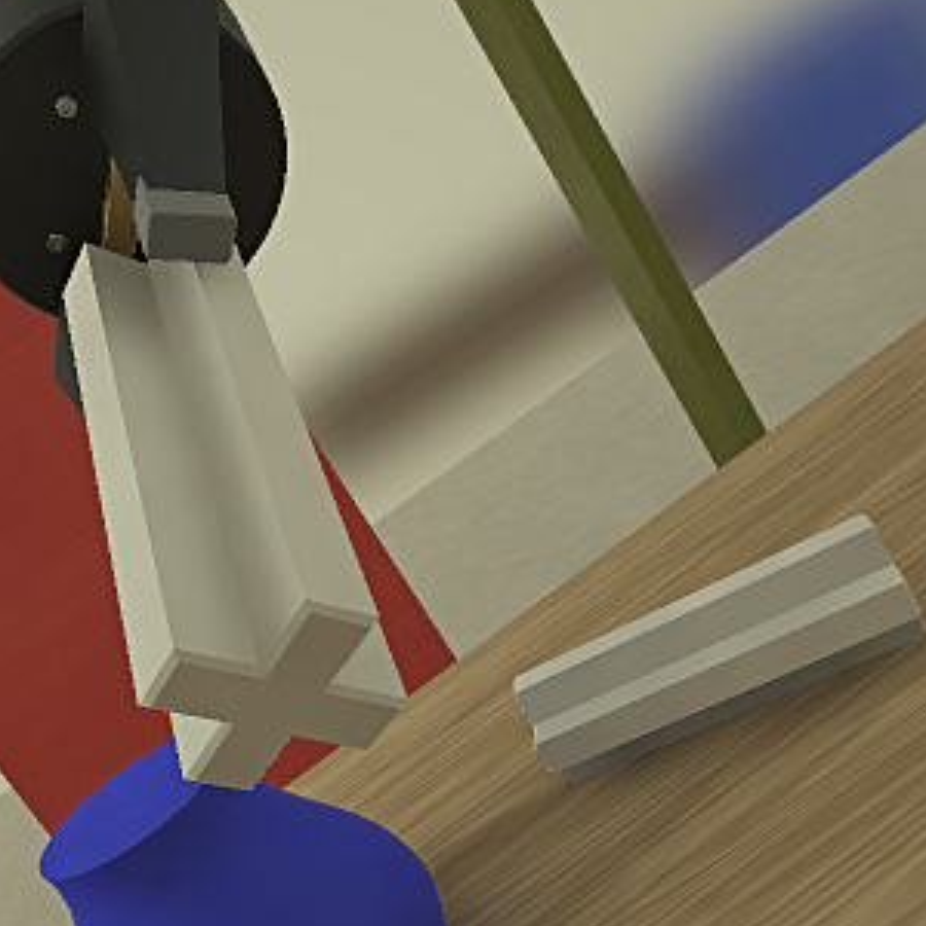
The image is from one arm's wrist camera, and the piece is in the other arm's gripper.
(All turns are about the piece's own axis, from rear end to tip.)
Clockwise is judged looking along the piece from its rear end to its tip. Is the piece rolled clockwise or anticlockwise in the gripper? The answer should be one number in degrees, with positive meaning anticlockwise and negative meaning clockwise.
17
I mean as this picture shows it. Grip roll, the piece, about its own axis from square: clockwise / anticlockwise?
clockwise
